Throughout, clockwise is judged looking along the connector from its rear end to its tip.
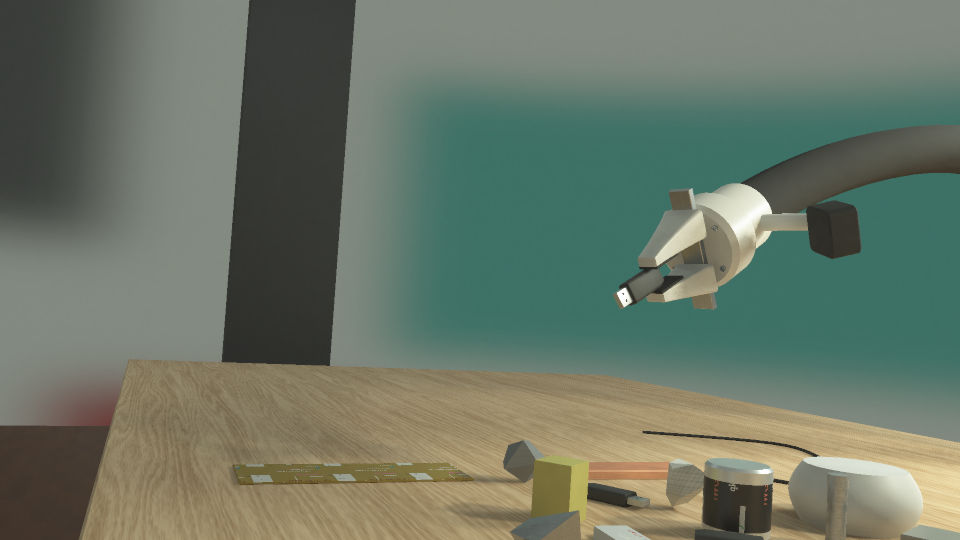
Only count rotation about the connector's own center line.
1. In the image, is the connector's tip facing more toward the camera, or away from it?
toward

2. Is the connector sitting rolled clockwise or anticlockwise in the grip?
clockwise

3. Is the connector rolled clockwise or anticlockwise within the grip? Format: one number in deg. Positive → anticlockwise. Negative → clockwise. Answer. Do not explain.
-17.5
